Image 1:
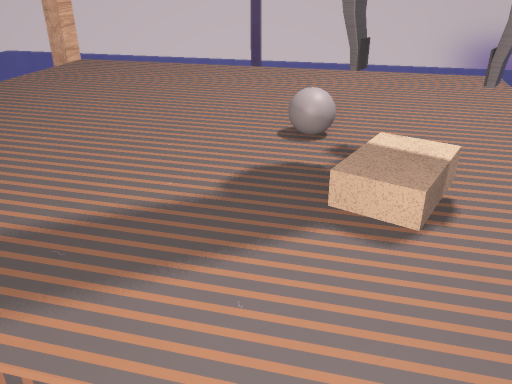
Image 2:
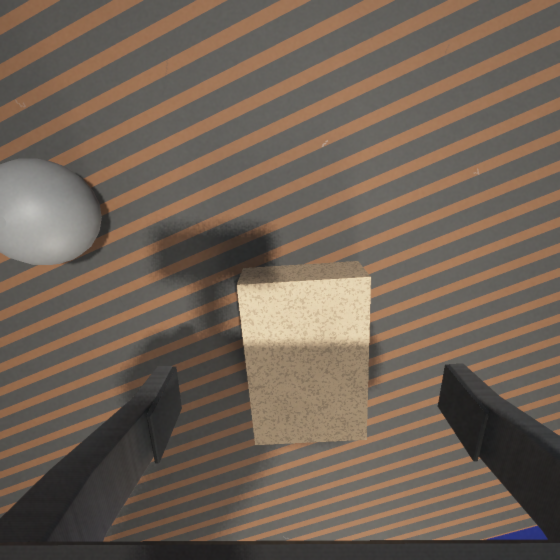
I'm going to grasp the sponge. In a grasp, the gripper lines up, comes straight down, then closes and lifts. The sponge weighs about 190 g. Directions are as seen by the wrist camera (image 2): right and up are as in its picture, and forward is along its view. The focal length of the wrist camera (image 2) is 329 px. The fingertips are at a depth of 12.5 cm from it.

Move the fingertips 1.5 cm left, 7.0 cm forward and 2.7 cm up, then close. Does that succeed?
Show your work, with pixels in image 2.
Open fingertips: [191, 304] and [358, 302]
Their height above the table: 1.4 cm
Way in: a finger hits the sponge at [364, 329].
Answer: No

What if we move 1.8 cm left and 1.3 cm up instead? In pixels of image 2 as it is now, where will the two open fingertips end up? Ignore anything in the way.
[132, 353] and [393, 350]

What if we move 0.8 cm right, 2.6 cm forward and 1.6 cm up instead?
[213, 334] and [430, 332]
